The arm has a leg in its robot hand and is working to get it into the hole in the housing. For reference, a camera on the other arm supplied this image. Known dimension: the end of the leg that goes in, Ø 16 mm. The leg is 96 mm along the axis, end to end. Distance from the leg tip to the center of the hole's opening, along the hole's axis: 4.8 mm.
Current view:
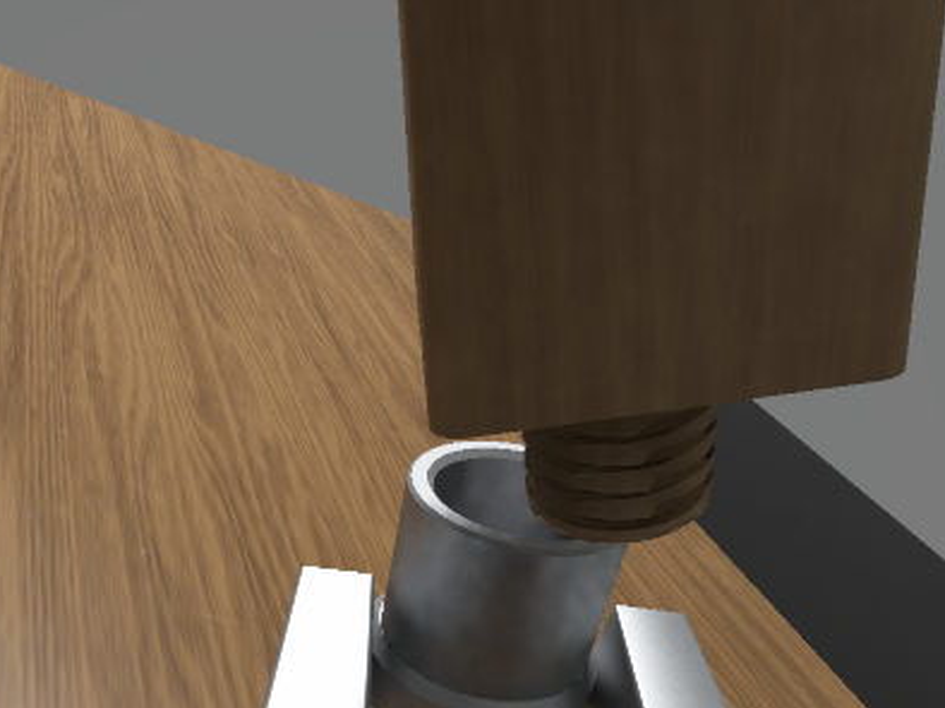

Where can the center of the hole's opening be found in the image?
x=521, y=490
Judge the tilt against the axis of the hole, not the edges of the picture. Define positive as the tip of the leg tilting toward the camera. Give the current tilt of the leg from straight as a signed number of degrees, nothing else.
-9.5
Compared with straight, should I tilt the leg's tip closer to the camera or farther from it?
Closer to the camera.
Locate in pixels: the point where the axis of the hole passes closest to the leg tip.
x=532, y=446
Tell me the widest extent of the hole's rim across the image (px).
177 px
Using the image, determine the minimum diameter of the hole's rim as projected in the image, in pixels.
77 px
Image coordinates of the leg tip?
x=616, y=494
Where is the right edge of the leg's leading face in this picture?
x=703, y=498
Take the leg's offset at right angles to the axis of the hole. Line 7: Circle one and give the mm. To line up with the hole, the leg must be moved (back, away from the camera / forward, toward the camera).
Back, away from the camera, 5.8 mm
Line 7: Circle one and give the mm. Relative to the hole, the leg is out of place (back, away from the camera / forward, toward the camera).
Forward, toward the camera, 5.8 mm
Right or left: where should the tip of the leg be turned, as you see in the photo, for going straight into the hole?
left
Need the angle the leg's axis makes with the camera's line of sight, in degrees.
56.3°
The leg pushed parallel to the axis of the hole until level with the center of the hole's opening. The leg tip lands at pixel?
x=600, y=540
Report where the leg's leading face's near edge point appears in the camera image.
x=609, y=543
